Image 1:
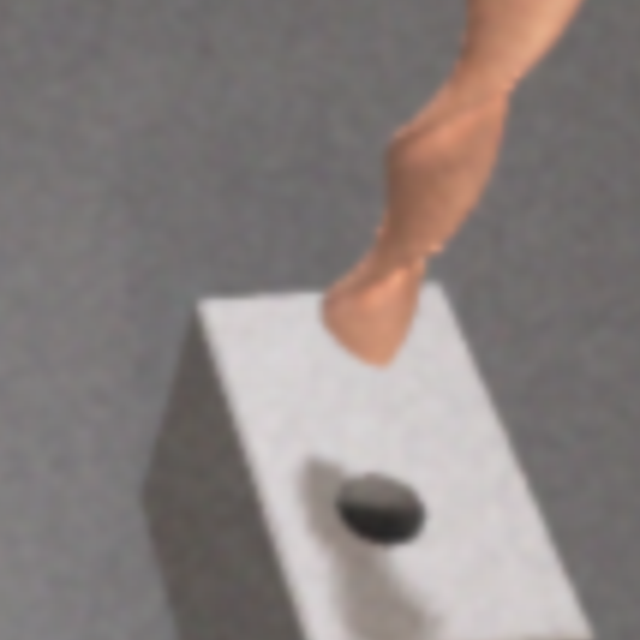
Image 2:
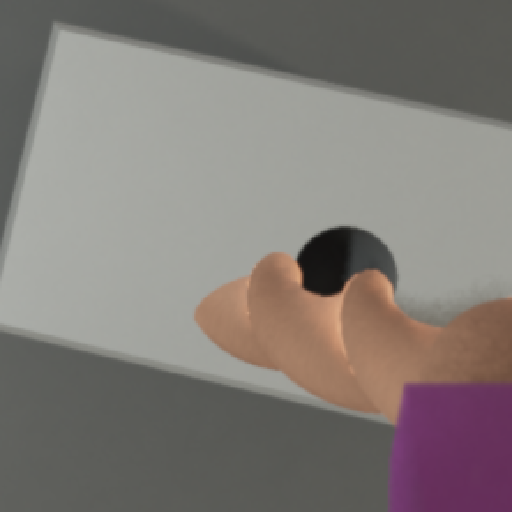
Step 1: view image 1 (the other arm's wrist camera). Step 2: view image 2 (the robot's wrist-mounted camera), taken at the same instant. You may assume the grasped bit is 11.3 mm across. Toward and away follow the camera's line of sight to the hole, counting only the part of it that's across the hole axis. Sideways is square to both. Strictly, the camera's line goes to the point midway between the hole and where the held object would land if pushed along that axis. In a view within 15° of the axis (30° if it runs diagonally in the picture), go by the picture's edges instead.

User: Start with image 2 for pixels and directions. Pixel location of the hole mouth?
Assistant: (344, 277)
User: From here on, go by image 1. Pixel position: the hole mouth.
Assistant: (381, 509)
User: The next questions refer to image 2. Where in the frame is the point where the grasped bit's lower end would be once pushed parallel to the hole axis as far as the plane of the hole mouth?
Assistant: (222, 295)
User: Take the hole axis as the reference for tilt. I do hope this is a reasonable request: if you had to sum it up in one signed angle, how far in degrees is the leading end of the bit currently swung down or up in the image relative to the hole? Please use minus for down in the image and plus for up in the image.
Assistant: +2°
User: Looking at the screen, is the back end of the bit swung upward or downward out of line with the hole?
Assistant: downward
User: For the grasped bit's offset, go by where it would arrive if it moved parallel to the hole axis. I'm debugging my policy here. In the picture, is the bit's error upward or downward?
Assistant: Downward
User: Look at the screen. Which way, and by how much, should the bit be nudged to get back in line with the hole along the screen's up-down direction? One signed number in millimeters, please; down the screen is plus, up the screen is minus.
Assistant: -2.0 mm
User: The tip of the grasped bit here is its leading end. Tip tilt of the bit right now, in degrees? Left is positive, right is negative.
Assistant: +6°
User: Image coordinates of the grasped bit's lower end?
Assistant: (246, 301)
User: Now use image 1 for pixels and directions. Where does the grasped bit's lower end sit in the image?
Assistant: (354, 336)
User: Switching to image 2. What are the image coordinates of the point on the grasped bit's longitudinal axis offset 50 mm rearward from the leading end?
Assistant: (411, 356)
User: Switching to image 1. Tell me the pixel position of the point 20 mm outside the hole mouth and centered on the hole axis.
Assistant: (426, 411)
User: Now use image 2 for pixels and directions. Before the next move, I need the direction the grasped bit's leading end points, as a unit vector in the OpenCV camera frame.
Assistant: [0.00, -0.05, 1.00]
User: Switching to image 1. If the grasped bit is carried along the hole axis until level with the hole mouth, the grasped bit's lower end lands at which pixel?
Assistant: (315, 435)
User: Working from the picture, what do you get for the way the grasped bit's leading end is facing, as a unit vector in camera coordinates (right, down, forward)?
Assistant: [-0.05, 0.51, 0.86]
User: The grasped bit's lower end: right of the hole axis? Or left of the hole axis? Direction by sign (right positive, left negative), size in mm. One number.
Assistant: -11.3
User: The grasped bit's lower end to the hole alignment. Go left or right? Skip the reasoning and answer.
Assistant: right
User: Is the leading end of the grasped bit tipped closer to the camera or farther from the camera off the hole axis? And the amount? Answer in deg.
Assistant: farther, 6 degrees
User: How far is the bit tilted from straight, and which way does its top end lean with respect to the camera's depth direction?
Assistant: 6 degrees, top end toward the camera
